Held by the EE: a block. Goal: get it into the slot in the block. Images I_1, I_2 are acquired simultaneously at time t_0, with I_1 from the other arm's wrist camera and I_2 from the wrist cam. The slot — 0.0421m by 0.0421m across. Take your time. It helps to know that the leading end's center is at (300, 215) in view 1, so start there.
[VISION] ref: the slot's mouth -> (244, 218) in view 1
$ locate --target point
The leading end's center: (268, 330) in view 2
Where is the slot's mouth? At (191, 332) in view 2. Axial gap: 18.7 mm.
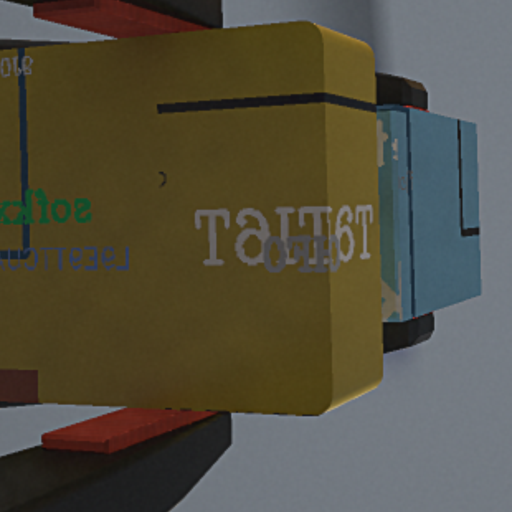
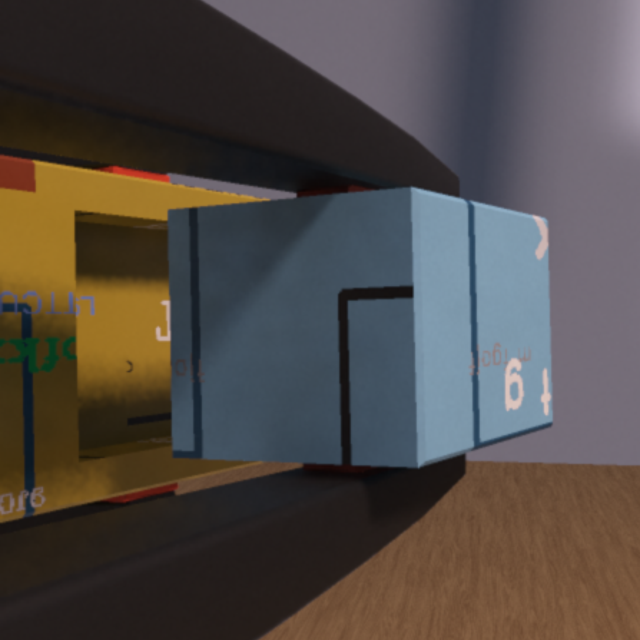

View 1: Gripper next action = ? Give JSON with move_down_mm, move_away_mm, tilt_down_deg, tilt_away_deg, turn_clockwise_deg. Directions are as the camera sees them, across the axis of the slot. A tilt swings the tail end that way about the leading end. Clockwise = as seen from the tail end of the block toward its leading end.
{"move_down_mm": 0.0, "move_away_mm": 0.0, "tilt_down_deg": 0, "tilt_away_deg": 0, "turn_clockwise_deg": 0}
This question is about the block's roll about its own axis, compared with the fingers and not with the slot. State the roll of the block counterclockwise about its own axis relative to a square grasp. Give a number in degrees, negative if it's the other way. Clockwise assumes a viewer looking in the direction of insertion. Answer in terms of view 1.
0
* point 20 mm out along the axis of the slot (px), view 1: (303, 215)
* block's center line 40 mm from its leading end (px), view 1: (387, 211)
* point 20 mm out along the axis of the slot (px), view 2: (273, 330)
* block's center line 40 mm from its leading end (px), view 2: (453, 325)
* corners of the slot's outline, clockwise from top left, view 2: (74, 210), (277, 233), (282, 426), (78, 462)
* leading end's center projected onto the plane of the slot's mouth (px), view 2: (191, 332)
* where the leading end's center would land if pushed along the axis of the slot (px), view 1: (244, 218)
